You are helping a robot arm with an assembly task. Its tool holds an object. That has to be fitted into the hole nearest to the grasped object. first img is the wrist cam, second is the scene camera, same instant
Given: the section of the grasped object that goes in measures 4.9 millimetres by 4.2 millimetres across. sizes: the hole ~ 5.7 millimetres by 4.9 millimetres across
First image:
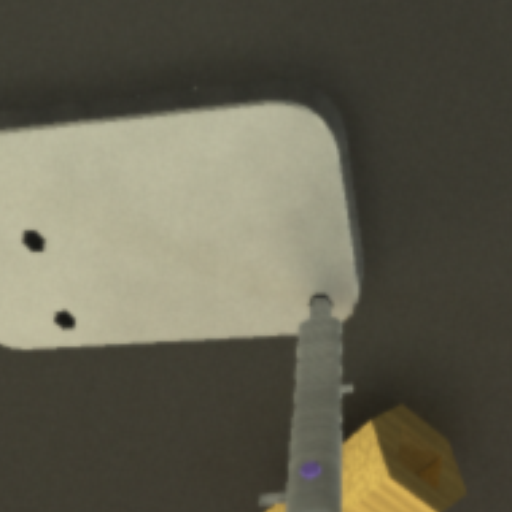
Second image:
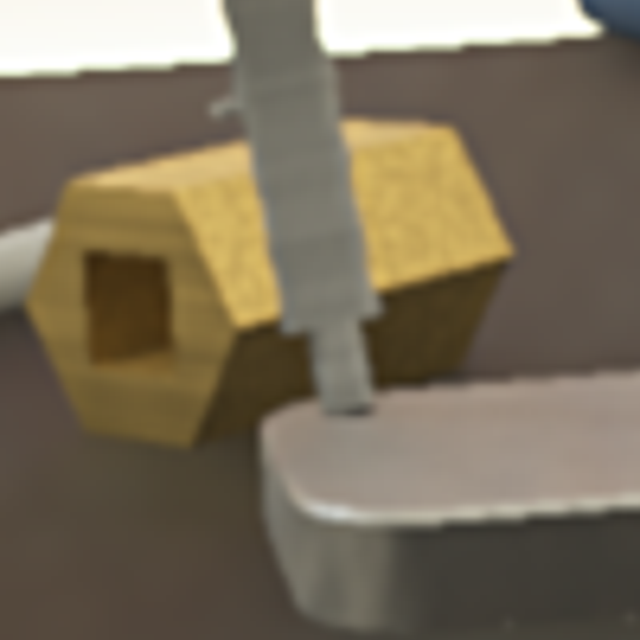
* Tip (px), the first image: [320, 306]
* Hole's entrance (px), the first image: [320, 304]
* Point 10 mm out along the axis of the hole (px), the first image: [313, 330]
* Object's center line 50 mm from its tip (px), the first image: [315, 458]
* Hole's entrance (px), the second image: [348, 410]
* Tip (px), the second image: [347, 406]
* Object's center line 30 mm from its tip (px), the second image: [287, 96]
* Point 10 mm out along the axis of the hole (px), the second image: [343, 307]
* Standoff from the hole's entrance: 0 mm
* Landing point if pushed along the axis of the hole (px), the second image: [348, 410]
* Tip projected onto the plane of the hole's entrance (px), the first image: [320, 305]
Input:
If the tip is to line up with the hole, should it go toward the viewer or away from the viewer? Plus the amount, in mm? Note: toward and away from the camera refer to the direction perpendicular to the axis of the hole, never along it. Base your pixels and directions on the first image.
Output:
0 mm
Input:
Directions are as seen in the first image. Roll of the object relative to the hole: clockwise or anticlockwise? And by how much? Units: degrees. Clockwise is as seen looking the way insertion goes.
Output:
Can't tell exactly from this view: somewhere between 27° clockwise and 5° anticlockwise. I'd look again from closer, or from another side.
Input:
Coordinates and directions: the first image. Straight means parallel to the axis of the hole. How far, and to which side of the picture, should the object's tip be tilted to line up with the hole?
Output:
8° to the right
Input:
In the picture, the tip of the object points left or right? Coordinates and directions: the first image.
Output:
left
